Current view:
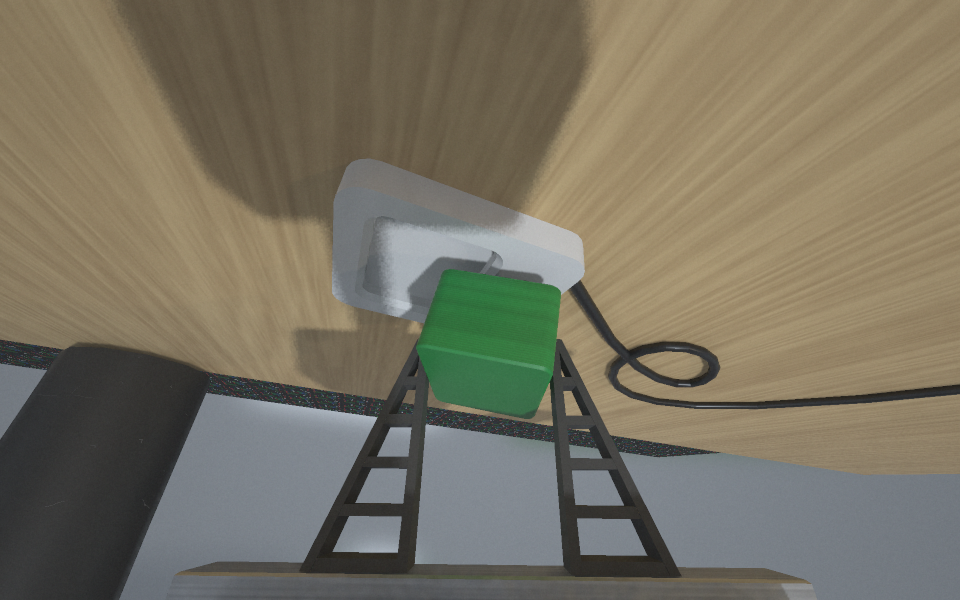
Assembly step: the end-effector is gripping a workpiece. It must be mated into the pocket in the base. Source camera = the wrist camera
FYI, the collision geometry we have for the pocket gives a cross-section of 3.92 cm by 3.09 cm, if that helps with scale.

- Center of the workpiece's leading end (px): (498, 316)
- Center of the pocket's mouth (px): (421, 279)
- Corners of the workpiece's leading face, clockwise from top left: (443, 267), (560, 286), (539, 353), (454, 337)
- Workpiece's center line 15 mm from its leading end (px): (488, 364)
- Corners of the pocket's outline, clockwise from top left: (373, 217), (500, 258), (453, 319), (360, 295)
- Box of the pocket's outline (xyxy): [360, 217, 500, 319]
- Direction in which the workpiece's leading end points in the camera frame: [0.20, -0.83, 0.53]
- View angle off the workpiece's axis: 59°
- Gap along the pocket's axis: 7 mm
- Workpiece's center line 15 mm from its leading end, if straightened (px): (494, 367)
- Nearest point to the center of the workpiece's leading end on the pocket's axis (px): (417, 301)
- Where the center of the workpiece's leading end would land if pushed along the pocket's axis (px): (500, 295)
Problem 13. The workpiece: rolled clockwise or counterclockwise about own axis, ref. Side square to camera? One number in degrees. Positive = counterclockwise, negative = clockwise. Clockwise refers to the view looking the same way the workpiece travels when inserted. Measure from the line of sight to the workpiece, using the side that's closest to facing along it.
4
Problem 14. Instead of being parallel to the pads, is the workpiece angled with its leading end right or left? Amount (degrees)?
Right, 11°
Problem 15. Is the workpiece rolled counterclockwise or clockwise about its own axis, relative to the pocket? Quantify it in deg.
Counterclockwise, 23°
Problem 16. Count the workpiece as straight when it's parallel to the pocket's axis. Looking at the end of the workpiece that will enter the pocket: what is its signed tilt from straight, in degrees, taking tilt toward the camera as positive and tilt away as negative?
-3°
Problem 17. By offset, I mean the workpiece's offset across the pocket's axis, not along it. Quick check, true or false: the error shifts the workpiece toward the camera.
False
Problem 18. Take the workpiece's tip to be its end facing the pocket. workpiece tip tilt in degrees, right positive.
7
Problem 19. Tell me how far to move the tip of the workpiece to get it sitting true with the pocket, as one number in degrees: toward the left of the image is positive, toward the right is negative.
7°
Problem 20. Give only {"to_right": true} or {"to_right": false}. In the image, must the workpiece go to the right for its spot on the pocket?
{"to_right": false}
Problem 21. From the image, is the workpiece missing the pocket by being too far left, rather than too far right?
No
